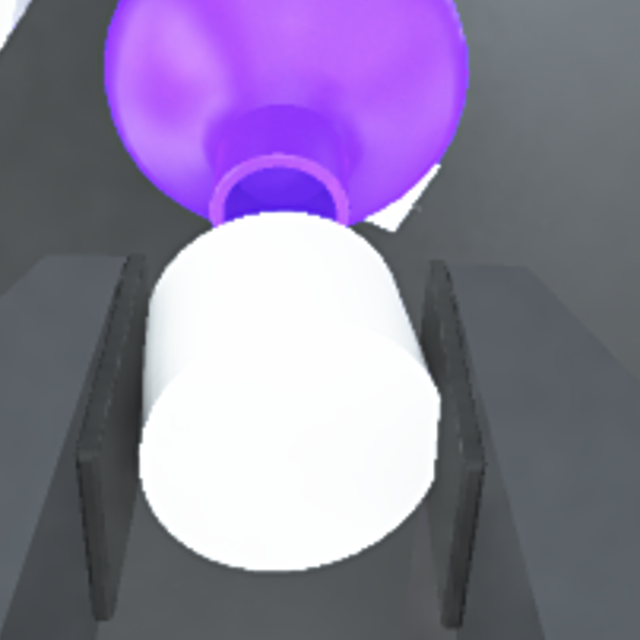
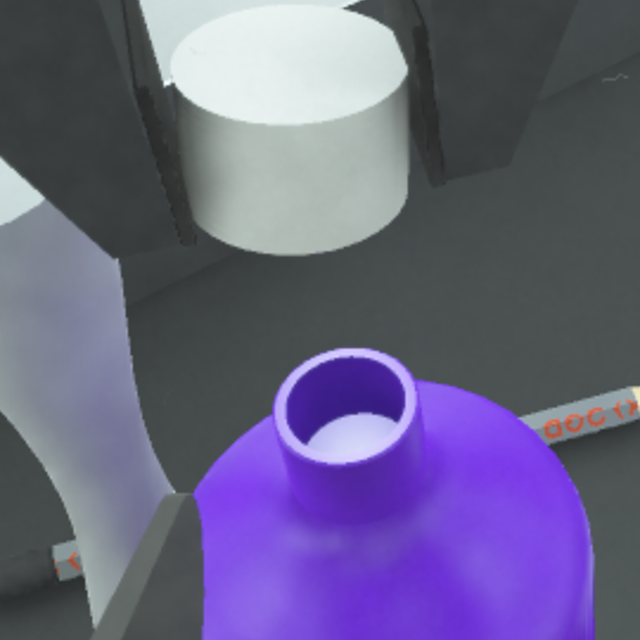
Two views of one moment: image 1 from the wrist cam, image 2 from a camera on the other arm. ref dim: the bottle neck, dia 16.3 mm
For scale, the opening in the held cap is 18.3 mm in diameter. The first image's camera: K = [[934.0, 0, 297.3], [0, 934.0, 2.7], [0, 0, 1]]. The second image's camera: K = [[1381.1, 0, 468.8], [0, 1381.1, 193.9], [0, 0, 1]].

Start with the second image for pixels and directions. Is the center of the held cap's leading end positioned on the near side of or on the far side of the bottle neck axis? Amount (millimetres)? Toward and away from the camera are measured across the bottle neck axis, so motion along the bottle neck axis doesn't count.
8 mm to the far side
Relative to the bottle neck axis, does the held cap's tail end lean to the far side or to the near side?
Far side
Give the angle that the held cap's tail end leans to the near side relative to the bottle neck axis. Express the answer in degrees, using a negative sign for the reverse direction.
-7.1
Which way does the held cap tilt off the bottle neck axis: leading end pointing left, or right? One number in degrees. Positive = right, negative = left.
-7.8
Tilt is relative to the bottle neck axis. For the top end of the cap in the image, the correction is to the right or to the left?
left
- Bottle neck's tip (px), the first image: [279, 214]
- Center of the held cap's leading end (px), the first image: [273, 323]
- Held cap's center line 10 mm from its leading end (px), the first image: [287, 403]
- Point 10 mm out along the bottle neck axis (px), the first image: [277, 272]
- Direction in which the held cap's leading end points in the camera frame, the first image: [-0.13, -0.30, 0.94]
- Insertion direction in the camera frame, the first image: [0.01, -0.41, 0.91]
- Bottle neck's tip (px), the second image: [345, 403]
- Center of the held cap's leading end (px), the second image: [297, 188]
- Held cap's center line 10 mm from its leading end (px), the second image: [292, 104]
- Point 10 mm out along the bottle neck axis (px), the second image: [332, 345]
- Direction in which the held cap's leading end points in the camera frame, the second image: [-0.03, 0.81, 0.58]
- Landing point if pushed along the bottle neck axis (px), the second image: [333, 350]
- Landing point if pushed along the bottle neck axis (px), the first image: [281, 158]
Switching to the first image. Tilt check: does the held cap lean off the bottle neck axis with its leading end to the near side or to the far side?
Far side
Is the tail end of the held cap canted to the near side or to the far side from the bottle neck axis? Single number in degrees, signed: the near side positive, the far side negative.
+7.1
